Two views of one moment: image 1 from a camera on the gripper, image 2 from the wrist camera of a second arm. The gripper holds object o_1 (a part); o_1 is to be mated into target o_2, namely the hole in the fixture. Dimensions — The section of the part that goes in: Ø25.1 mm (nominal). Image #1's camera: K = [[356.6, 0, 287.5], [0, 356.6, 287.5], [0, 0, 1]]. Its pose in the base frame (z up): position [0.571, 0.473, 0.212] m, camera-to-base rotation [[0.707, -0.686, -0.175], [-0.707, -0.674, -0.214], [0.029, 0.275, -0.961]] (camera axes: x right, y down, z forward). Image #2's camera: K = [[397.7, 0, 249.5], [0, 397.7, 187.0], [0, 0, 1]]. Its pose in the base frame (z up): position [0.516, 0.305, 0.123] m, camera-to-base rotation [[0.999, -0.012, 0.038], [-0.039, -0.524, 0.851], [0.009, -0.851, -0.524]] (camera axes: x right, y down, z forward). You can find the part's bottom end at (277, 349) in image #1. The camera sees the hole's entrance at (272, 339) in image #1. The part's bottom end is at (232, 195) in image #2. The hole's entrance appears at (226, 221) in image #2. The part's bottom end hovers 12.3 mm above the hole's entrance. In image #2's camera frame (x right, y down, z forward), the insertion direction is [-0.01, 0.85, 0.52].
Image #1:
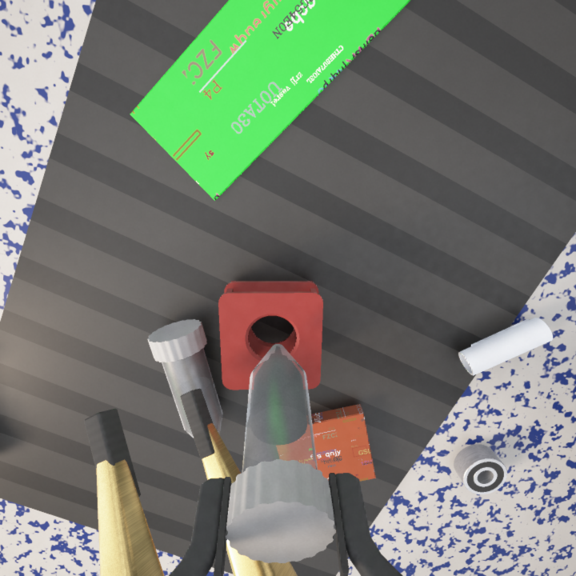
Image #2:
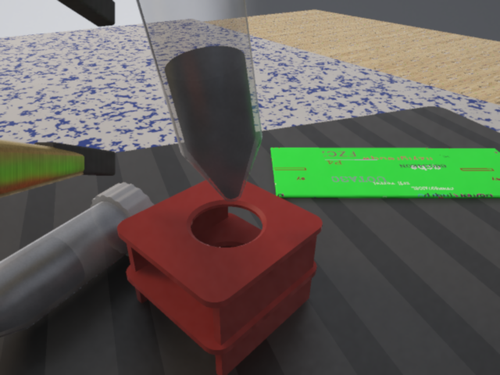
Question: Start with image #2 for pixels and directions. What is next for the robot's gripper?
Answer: Swing the part's rear end 8° right and 9° away from the camera, pivoting on its tip. Move the part 2.2 mm left and 1.9 mm away from the camera. Then push it straight in.
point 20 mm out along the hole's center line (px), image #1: (271, 356)
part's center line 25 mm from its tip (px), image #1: (278, 384)
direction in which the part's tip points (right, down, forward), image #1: [-0.04, -0.47, 0.88]
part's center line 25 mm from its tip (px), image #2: (219, 133)
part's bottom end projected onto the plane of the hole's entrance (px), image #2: (232, 224)
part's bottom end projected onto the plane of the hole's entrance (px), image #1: (277, 338)
